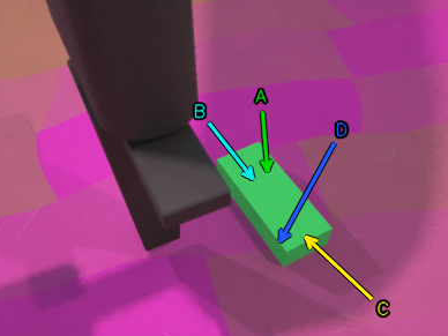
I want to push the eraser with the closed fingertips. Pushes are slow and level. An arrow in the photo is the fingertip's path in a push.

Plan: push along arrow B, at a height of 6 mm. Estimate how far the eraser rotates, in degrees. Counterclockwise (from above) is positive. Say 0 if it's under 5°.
0

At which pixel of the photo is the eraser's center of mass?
[270, 200]

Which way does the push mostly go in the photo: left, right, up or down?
down
